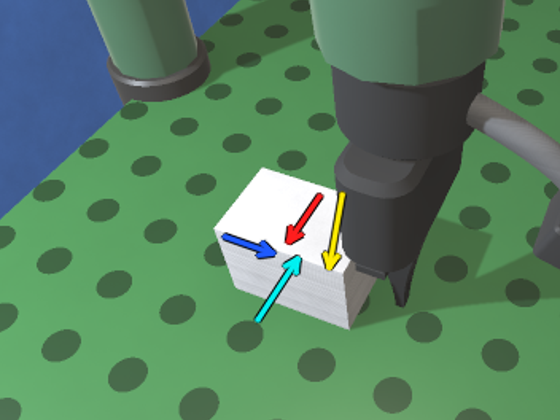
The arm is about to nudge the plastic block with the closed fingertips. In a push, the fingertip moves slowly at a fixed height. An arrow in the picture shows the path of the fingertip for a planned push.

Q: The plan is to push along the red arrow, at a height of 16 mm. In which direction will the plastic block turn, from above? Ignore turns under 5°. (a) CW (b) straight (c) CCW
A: c
